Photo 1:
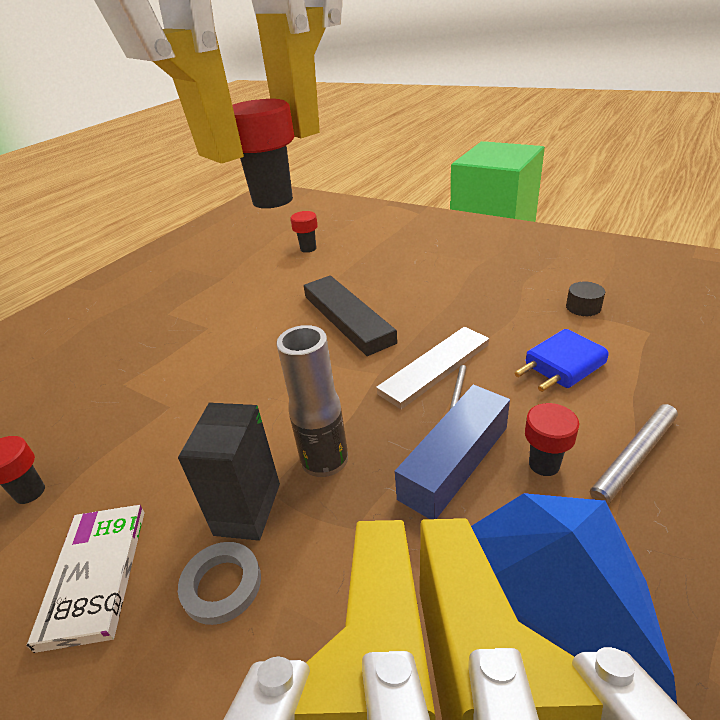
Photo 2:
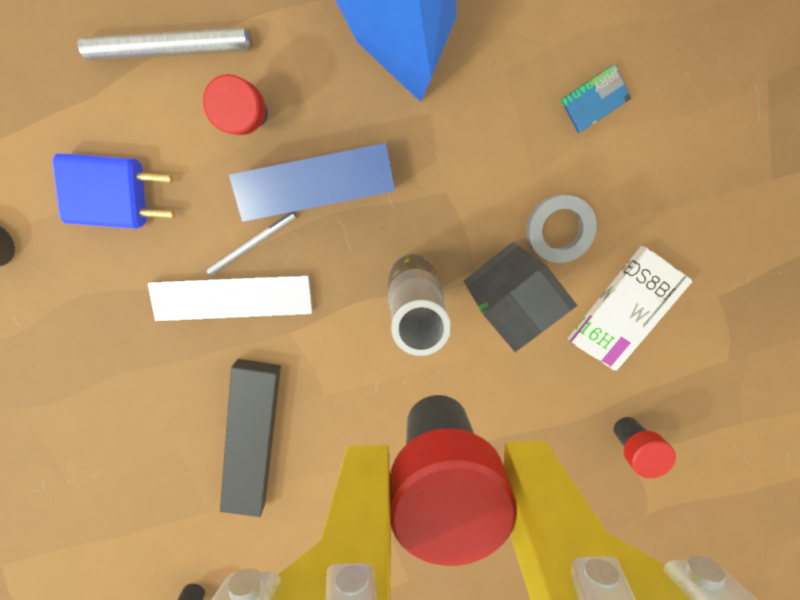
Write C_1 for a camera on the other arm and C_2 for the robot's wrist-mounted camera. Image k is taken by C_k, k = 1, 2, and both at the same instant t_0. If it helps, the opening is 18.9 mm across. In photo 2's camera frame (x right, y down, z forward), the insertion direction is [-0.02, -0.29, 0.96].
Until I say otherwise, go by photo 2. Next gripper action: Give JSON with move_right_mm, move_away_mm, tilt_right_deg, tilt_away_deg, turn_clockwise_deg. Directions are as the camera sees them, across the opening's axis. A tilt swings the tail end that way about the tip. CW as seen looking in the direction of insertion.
{"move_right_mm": 0.1, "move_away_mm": -1.1, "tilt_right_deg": 0, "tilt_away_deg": 0, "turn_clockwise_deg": 0}
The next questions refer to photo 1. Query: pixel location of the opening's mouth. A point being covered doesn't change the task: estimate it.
(301, 339)
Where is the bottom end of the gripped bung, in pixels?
(272, 200)
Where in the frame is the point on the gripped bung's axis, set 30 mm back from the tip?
(257, 122)
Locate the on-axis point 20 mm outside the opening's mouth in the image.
(294, 304)
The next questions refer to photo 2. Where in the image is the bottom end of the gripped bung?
(437, 422)
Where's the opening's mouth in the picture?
(421, 328)
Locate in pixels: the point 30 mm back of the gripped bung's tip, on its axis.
(450, 499)
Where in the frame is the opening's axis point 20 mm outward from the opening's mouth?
(424, 347)
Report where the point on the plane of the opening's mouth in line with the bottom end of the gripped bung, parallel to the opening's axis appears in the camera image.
(421, 331)
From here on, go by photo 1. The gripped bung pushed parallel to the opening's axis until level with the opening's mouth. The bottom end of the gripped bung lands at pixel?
(299, 338)
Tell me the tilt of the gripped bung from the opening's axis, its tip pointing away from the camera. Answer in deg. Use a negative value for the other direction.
0
